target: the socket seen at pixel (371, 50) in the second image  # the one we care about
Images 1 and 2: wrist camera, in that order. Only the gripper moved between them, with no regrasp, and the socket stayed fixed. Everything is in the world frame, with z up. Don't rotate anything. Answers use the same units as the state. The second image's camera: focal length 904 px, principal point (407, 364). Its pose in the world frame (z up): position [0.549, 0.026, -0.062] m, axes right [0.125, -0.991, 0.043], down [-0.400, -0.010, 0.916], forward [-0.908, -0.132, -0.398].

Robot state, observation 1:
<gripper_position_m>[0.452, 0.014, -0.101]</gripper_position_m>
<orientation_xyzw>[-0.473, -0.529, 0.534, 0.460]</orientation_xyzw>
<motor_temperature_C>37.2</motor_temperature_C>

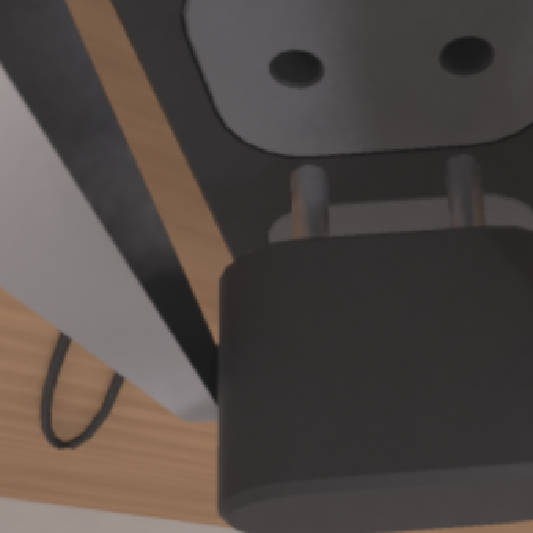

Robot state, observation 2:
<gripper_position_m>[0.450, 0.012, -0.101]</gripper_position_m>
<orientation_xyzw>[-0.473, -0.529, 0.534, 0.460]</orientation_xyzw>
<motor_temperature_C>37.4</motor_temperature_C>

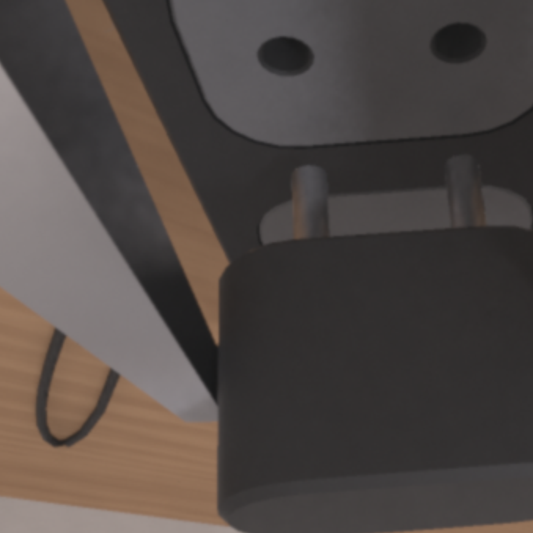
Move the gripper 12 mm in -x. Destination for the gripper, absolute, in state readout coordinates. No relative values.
[0.438, 0.012, -0.101]
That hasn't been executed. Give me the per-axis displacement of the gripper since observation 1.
[-0.002, -0.002, 0.000]
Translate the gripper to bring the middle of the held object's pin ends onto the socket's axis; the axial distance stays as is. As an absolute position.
[0.466, 0.015, -0.101]
